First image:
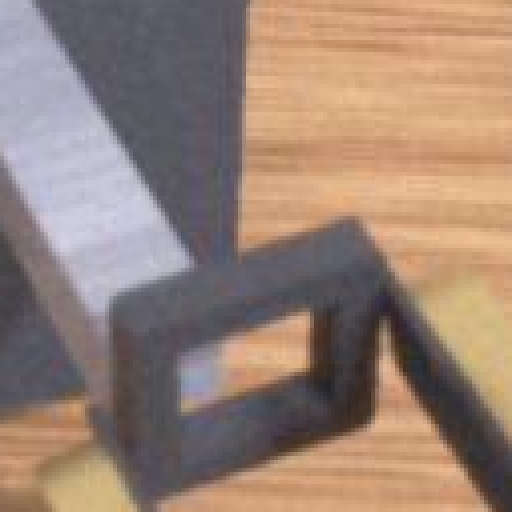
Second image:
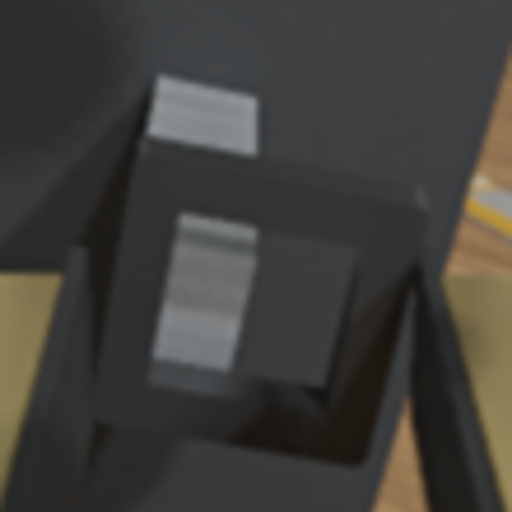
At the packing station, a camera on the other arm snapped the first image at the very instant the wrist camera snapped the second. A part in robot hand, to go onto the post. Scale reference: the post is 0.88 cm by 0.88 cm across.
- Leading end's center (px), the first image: [233, 340]
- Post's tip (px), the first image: [166, 371]
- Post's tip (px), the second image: [179, 304]
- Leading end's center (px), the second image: [255, 292]
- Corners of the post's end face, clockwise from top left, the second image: [130, 233], [255, 260], [227, 373], [105, 348]
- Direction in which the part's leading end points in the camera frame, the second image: [0.00, -0.43, 0.90]
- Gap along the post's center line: 1.2 mm
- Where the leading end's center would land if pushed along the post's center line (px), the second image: [255, 286]
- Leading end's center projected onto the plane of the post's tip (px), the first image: [226, 329]
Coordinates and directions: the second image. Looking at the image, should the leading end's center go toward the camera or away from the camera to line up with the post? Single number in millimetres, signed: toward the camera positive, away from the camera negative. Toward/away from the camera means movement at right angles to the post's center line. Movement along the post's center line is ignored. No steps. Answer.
-1.7
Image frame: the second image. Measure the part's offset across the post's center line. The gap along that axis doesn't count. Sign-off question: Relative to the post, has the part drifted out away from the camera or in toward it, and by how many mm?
In toward the camera, 1.7 mm
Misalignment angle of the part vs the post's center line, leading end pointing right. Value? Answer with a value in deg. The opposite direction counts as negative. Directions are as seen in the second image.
0
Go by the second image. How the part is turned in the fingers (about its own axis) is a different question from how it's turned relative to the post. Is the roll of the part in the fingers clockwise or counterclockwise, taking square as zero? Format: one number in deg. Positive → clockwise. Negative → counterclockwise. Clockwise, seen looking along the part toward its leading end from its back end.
11
